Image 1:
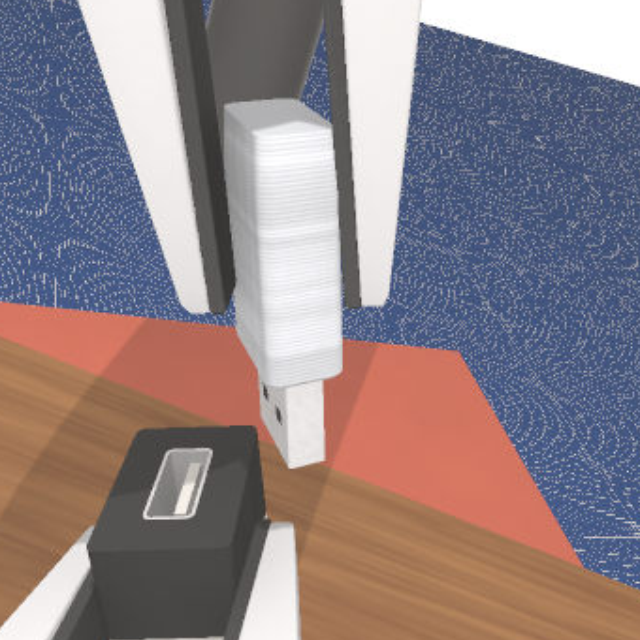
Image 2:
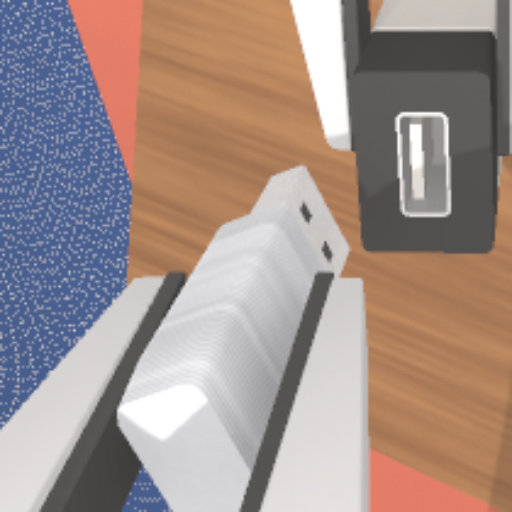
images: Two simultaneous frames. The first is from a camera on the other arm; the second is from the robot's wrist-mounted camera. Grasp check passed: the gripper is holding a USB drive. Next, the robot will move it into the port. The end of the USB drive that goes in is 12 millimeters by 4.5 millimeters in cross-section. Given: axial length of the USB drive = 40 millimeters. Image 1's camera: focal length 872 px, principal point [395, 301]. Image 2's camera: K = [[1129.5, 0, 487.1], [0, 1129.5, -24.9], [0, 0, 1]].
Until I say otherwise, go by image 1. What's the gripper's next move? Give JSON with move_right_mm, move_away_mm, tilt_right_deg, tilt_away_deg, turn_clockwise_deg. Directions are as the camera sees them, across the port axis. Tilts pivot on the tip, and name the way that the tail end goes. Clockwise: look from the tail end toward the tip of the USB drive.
{"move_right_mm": -13.8, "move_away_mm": -2.1, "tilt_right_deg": -2, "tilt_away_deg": 1, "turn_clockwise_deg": 23}
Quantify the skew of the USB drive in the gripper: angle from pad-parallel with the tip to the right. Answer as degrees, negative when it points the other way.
-3
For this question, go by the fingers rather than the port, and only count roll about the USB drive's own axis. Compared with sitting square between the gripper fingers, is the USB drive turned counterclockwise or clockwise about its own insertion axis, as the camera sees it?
Counterclockwise
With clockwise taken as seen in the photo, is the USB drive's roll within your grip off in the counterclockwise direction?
Yes
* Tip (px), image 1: [291, 438]
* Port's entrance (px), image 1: [179, 482]
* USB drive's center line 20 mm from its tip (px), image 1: [285, 292]
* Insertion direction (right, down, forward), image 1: [0.03, 0.90, 0.44]
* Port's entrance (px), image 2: [424, 165]
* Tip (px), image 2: [311, 212]
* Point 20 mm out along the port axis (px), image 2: [402, 262]
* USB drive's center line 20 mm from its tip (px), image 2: [262, 316]
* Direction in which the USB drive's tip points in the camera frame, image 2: [0.09, -0.31, 0.95]
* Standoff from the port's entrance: 2.2 mm
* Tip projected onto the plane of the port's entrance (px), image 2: [315, 203]
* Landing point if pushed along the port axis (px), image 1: [293, 453]
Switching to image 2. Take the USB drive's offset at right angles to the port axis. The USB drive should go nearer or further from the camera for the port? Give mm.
Nearer, 8.9 mm.
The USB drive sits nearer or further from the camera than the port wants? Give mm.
Further, 8.9 mm.
